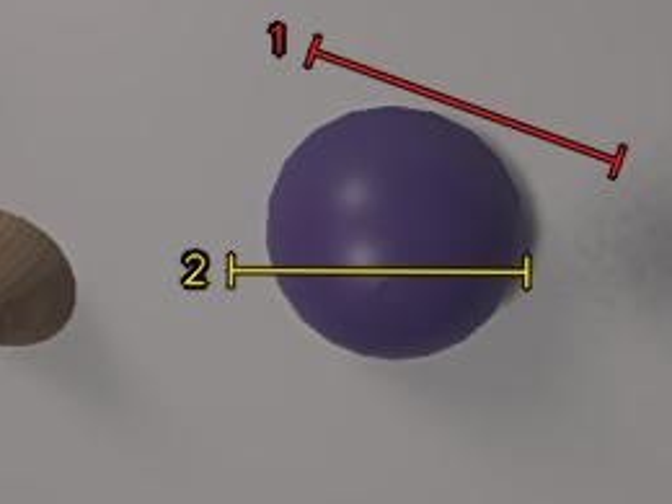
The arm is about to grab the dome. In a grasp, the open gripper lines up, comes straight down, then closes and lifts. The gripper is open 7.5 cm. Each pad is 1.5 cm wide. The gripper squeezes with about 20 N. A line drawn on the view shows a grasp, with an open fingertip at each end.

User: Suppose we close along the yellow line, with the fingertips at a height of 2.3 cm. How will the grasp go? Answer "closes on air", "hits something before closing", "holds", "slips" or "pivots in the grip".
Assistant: slips
